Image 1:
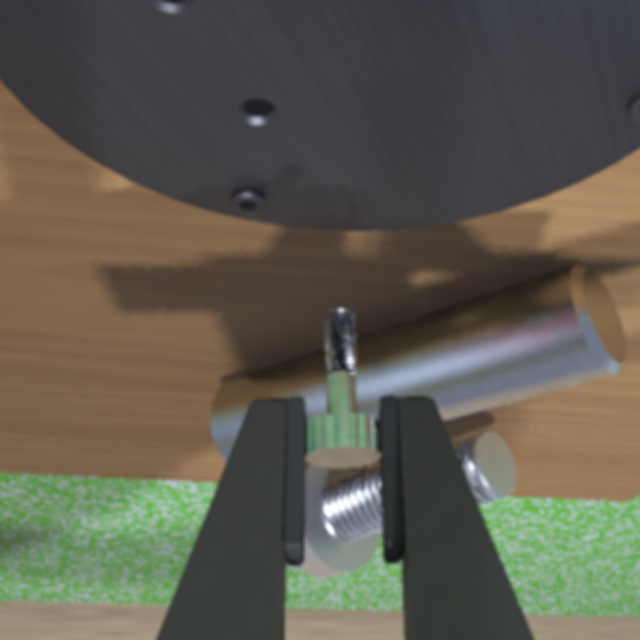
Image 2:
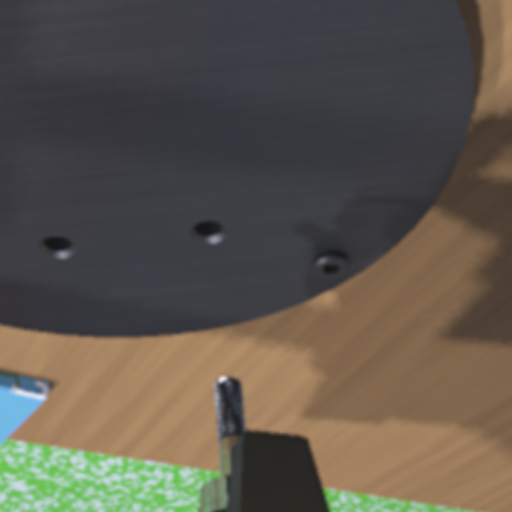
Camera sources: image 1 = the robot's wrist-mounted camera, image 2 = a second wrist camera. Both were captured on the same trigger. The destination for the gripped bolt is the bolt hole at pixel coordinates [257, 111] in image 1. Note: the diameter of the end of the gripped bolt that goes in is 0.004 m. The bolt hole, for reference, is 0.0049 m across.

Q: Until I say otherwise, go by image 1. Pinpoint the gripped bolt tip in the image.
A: [340, 314]

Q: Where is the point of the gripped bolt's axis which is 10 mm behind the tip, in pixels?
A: [341, 386]

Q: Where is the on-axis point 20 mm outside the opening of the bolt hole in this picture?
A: [250, 217]

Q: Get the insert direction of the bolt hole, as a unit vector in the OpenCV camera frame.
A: [-0.02, -0.80, 0.60]

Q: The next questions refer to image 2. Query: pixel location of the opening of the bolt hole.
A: [208, 232]

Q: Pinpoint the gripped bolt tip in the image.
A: [228, 382]

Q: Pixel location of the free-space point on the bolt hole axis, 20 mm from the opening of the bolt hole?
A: [210, 330]

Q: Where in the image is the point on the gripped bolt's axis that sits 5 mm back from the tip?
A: [230, 416]

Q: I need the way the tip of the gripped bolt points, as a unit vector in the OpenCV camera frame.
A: [-0.10, -0.77, 0.62]

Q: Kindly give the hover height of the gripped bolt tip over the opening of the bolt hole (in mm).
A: 36.2

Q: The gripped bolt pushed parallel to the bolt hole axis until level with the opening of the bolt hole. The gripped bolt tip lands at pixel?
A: [221, 184]

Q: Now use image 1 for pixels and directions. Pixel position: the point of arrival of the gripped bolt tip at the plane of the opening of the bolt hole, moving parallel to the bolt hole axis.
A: [338, 107]

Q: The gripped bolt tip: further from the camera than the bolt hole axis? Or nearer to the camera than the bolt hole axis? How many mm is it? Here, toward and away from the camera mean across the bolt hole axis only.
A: 1.7 mm nearer

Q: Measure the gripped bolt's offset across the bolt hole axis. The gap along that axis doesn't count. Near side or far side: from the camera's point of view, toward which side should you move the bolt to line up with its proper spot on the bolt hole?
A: Far side

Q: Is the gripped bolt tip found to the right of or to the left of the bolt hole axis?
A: right

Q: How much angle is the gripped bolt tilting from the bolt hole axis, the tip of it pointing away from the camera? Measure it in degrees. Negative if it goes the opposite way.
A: -2.1

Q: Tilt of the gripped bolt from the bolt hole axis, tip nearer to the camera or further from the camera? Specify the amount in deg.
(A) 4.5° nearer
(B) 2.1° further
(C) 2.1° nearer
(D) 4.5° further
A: C

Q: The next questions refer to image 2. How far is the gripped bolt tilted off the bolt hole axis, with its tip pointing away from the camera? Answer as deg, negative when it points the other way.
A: 0.2
